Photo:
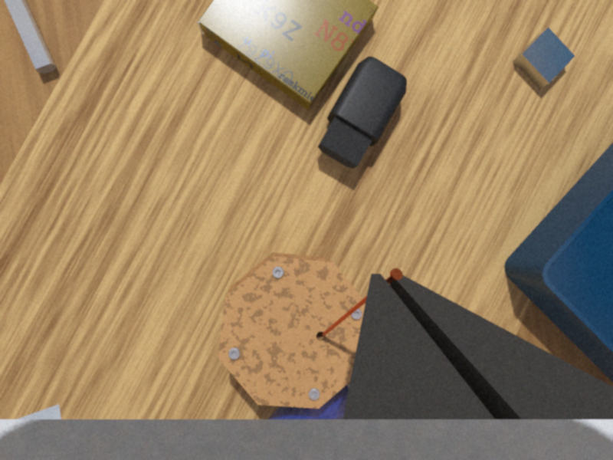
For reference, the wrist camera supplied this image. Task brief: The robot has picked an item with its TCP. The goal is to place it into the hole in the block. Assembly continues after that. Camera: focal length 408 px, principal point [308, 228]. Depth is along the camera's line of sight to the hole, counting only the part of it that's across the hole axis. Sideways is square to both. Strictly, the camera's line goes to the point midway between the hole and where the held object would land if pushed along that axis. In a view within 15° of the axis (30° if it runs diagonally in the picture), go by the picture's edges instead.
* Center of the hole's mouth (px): [320, 336]
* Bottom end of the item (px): [322, 335]
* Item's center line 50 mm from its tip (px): [362, 302]
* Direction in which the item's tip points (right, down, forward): [-0.27, 0.47, 0.84]
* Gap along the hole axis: 2.3 mm
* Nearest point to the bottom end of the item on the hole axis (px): [321, 337]
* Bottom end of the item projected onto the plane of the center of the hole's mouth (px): [321, 333]
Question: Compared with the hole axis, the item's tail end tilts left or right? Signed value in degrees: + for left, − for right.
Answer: -22
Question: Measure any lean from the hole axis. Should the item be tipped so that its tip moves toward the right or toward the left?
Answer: Its tip should move toward the right.
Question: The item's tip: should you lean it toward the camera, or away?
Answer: toward
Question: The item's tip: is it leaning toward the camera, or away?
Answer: away
